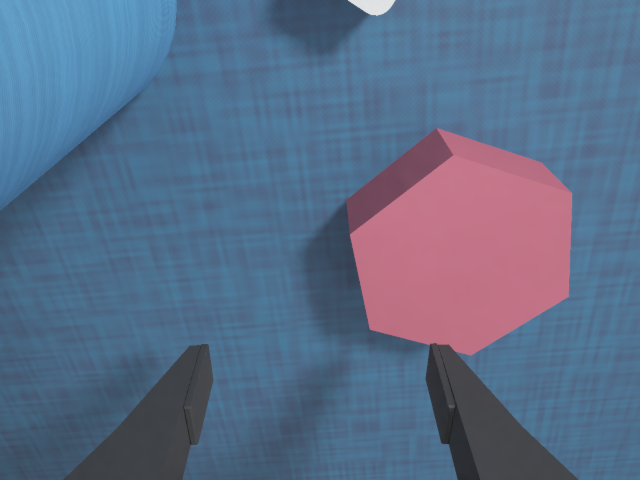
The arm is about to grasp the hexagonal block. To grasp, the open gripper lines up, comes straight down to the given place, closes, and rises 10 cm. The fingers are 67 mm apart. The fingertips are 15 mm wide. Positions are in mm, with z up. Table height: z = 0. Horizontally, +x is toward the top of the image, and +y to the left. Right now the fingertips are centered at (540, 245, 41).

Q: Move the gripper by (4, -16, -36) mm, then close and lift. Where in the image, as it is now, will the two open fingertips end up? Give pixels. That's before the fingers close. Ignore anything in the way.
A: (271, 284) and (453, 283)

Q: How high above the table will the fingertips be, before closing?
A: 5 mm

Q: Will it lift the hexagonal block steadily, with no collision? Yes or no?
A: No

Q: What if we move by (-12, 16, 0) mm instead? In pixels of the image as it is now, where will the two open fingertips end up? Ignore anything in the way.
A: (165, 389) and (373, 389)

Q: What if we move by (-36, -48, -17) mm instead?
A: (357, 400) and (536, 399)

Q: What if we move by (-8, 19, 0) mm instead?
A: (154, 379) and (365, 378)

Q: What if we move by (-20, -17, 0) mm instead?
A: (268, 407) and (471, 406)

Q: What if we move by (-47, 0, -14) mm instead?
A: (231, 427) and (407, 426)

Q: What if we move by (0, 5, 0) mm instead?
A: (194, 361) and (410, 360)

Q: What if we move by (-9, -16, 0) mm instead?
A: (264, 382) and (474, 381)
